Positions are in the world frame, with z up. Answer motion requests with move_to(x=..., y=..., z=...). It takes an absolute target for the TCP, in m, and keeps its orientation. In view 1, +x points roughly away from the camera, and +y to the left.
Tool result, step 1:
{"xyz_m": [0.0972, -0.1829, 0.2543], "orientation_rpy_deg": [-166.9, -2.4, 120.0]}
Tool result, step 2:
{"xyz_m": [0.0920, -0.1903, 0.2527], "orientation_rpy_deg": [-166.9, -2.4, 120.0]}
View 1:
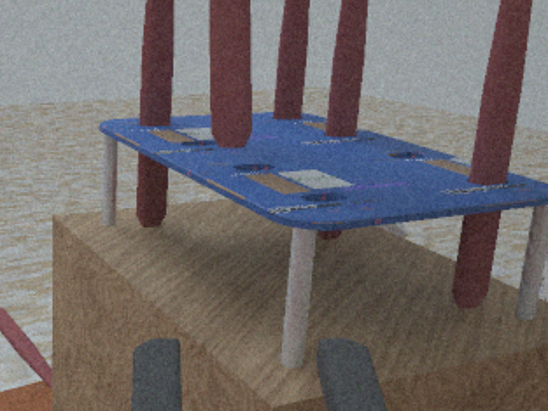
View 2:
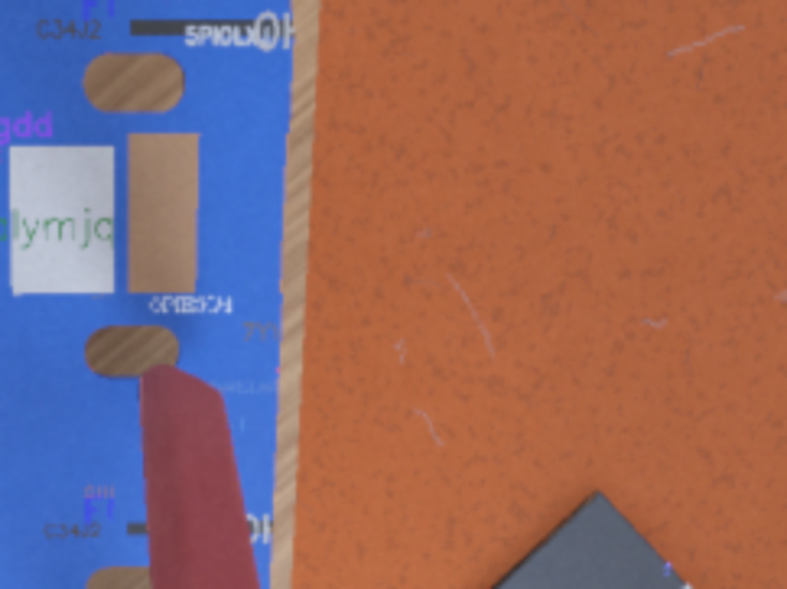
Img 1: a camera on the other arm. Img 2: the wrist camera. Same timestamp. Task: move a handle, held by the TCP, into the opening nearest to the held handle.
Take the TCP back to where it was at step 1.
move_to(x=0.0972, y=-0.1829, z=0.2543)
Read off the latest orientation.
[-166.9, -2.4, 120.0]
